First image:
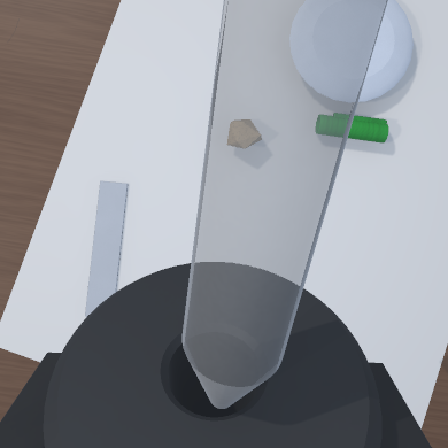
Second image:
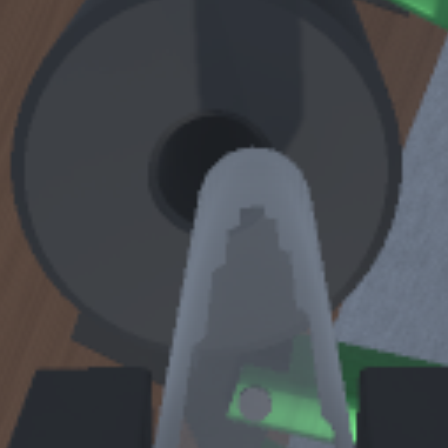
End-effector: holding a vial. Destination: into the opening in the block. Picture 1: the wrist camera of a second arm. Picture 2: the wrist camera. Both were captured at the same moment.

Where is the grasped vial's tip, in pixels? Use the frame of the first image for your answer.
[221, 397]

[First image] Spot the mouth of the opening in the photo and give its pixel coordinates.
[214, 365]

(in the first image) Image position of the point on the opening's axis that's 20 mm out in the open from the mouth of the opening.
[218, 266]

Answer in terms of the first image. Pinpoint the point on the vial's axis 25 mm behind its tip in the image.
[249, 259]

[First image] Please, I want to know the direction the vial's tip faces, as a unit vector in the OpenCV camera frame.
[-0.13, 0.89, 0.44]

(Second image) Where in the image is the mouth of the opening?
[213, 174]

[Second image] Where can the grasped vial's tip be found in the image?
[254, 179]

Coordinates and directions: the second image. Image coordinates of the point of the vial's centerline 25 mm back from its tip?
[254, 236]

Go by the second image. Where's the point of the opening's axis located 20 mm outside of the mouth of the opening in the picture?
[206, 235]

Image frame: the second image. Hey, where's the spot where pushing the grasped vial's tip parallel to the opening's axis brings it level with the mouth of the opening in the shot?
[254, 178]

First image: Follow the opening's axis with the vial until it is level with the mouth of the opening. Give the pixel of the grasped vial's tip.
[221, 399]

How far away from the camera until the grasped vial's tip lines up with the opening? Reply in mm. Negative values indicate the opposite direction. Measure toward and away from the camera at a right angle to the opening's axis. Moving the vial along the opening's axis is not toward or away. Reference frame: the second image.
-0.3

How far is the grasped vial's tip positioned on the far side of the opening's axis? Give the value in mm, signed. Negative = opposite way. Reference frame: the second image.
0.3

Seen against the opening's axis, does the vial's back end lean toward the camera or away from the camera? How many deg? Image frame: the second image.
toward, 6.1°

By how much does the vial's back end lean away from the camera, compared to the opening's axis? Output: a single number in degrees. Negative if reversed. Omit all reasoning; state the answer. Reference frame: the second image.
-6.1

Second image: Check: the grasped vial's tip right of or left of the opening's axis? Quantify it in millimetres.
right, 5.3 mm

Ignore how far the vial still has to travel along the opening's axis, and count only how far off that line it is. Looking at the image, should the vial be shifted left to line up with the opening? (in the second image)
Yes
